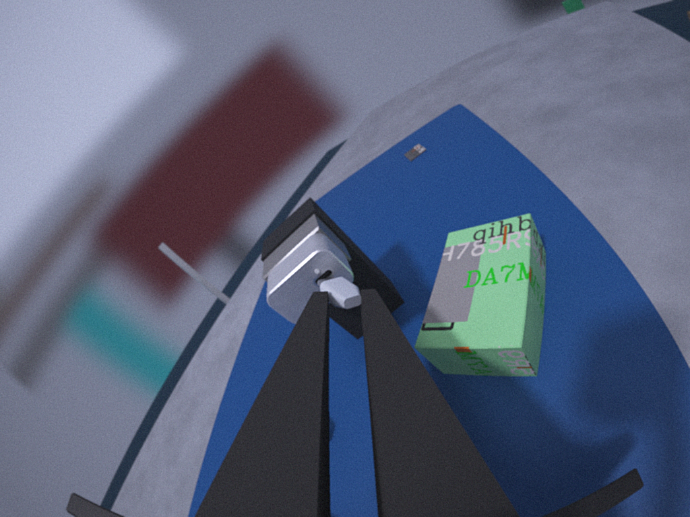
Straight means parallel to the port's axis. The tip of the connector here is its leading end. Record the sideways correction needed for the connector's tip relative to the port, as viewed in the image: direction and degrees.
Right, 17°

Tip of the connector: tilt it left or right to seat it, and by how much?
Right by 17°

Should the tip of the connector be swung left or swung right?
It should be swung right.

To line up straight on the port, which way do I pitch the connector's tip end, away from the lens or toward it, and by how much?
Toward the lens, 7°

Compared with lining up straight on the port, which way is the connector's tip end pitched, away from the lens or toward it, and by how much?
Away from the lens, 7°

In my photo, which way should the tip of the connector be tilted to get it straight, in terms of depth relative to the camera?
Toward the camera

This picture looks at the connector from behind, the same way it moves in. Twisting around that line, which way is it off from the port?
Clockwise.

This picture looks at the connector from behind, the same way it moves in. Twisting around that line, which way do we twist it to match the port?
Counterclockwise.

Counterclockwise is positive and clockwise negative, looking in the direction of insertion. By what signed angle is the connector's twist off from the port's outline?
-38°
